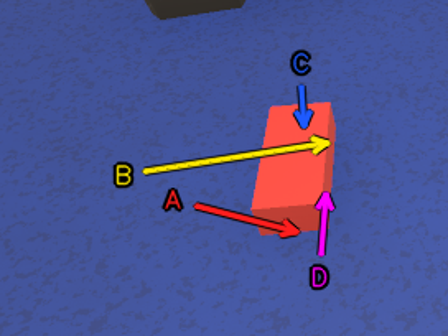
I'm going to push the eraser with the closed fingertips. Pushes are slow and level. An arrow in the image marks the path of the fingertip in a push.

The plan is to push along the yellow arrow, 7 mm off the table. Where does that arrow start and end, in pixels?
From [145, 171] to [326, 143]

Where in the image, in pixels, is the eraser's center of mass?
[297, 164]

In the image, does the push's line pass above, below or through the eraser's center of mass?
Above it

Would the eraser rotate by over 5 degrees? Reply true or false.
true
